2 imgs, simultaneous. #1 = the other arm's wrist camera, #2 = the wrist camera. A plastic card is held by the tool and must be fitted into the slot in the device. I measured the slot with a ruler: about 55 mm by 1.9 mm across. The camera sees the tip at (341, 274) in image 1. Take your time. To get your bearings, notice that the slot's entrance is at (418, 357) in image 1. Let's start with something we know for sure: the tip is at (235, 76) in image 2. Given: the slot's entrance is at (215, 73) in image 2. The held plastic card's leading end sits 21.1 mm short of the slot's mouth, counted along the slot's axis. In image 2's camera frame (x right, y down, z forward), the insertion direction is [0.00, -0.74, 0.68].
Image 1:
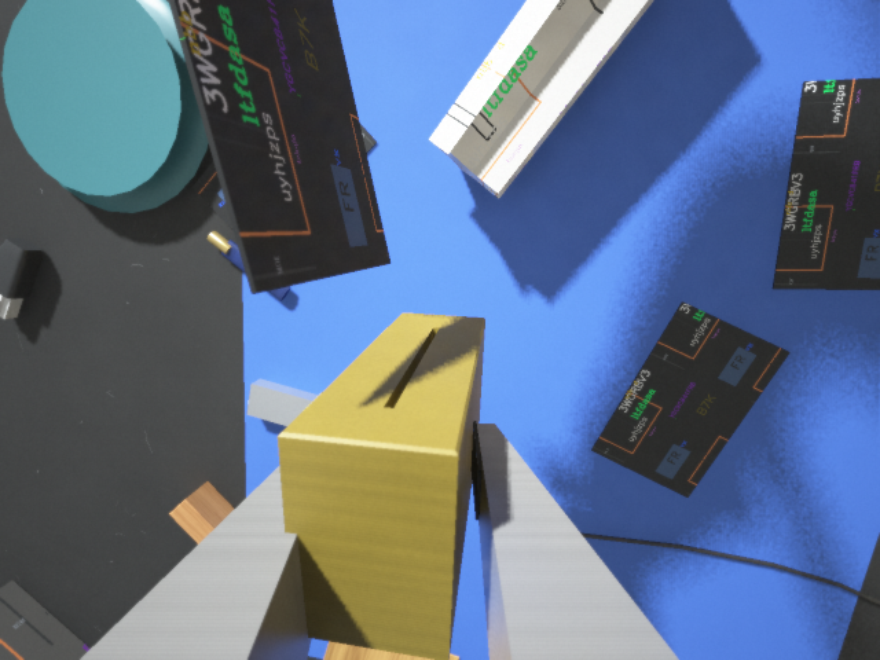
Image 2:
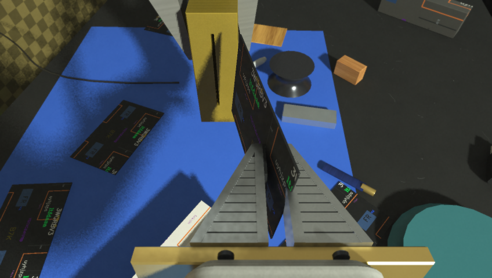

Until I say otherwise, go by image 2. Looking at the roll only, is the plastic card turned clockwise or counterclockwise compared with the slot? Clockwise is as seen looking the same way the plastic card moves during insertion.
Clockwise
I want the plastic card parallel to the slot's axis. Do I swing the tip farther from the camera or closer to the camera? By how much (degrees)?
Farther, 2°
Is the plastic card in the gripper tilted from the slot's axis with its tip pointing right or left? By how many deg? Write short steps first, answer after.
Tip at (235, 76)
50 mm back along its center line: (259, 143)
If it were straight, that would be at (233, 141)
The difference has a component of 26.3 px right
At about 2.14 px/mm, that's 26.3 / 2.14 = 12.3 mm
Its back end leans asin(12.3 / 50) = 14° that way, so its tip points left
=> Left, 14°
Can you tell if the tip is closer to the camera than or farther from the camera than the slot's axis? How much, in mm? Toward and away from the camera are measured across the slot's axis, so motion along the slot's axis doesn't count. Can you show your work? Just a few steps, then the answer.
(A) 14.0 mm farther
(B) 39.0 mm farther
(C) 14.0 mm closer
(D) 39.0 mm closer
Image 2: tip at (235, 76), slot at (215, 73)
Image 1: tip at (341, 274), slot at (418, 357)
Let g be the gap along the axis, d the offset away from image 2's camera, and s the offset to the right in image 2
s ≈ 12.3 mm
In image 2 it looks 0.4 mm out along the axis: 0.58 g + 0.81 d - 0.04 s = 0.4
In image 1 it looks 16.6 mm out along the axis: 0.94 g + 0.32 d + 0.1 s = 16.6
Solving: g = 21.1 mm, d = -14.0 mm
=> C
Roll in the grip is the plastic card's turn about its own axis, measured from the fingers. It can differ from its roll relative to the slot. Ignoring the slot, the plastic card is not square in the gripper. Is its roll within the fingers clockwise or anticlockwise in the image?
Clockwise
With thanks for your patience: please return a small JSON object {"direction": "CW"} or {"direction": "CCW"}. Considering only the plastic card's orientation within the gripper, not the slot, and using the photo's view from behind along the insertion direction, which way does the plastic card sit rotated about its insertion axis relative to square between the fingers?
{"direction": "CW"}
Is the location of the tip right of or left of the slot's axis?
Right
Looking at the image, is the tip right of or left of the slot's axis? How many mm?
Right, 12.3 mm
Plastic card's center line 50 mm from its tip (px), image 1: (275, 5)
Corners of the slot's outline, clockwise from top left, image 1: (432, 328), (439, 328), (394, 407), (384, 406)
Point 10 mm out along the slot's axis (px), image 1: (419, 317)
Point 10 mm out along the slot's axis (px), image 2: (214, 82)
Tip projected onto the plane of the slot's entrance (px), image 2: (236, 56)
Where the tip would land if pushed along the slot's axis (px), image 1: (344, 372)
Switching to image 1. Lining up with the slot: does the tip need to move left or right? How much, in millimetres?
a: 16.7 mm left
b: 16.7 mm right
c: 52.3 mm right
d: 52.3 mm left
b
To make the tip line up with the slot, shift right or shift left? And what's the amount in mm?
Right, 16.7 mm
